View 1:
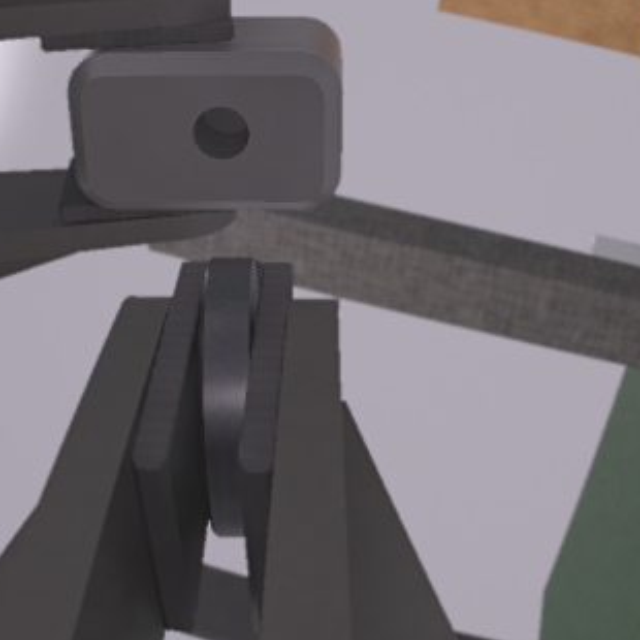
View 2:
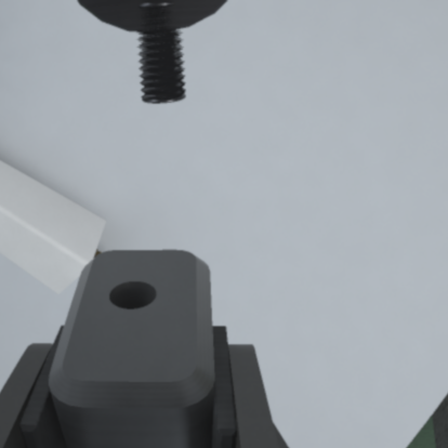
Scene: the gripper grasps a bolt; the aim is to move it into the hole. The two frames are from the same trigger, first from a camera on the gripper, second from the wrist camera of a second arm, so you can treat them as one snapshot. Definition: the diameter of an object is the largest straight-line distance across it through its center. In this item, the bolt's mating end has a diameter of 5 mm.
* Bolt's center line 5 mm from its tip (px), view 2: [160, 54]
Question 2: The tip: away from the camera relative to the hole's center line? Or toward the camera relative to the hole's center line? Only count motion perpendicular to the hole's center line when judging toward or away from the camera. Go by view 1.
Away
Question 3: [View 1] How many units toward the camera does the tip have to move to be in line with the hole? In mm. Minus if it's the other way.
+3.1
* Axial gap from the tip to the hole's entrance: 23.1 mm
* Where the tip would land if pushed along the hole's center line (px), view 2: [167, 275]
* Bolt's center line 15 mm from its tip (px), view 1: [235, 381]
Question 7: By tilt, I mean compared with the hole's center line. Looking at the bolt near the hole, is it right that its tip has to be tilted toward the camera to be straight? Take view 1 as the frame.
Yes
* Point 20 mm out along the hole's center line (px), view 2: [121, 137]
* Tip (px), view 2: [163, 99]
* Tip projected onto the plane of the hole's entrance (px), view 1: [261, 170]
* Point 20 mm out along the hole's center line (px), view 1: [197, 221]
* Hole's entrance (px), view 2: [132, 294]
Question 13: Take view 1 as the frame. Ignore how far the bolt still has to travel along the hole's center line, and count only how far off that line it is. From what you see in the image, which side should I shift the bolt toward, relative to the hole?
The left
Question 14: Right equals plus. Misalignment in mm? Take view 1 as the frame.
5.0 mm
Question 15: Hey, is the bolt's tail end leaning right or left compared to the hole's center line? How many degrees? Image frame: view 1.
1.3° right
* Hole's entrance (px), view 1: [221, 133]
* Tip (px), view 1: [244, 282]
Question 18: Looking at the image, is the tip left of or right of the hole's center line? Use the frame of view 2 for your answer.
Right
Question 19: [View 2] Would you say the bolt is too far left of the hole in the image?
No
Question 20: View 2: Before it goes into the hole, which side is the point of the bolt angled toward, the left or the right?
It's angled toward the right.
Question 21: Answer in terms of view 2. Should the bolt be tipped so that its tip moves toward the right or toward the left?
Its tip should move toward the left.
